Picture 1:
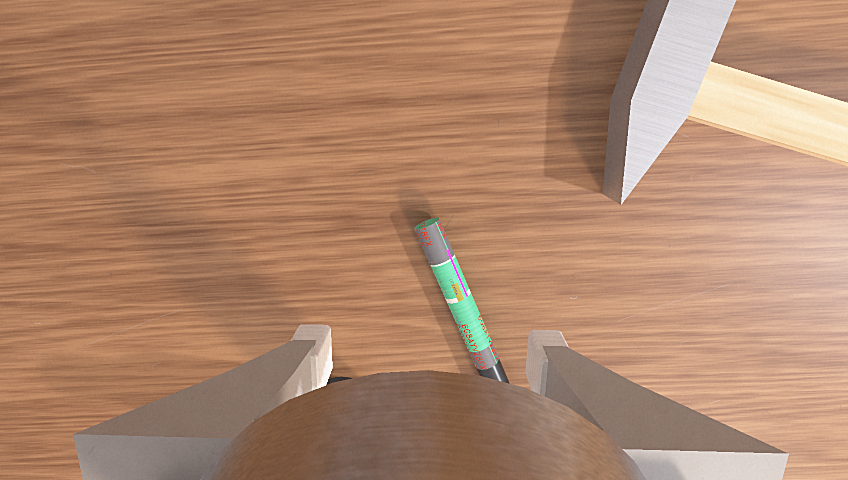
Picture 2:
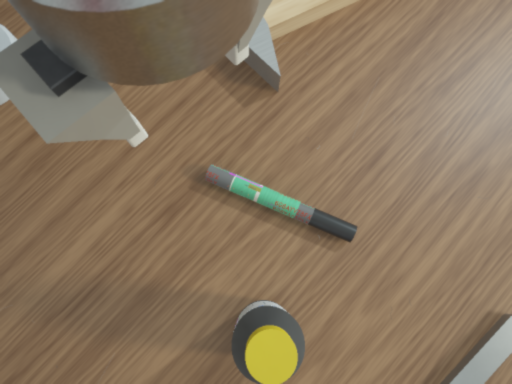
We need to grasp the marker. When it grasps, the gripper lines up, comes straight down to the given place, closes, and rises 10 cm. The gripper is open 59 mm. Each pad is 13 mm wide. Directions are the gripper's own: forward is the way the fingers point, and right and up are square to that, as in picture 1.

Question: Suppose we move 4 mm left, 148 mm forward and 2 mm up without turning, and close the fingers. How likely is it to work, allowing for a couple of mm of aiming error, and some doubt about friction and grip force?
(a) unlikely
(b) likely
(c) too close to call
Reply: c

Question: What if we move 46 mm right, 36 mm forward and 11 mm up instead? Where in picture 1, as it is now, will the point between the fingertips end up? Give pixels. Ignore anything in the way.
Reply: (556, 276)

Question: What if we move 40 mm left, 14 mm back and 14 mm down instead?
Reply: (287, 415)

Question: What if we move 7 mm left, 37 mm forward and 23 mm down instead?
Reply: (409, 356)

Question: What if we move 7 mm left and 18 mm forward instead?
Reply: (409, 323)

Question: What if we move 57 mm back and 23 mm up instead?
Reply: (428, 396)

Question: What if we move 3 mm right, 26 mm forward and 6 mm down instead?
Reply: (438, 330)
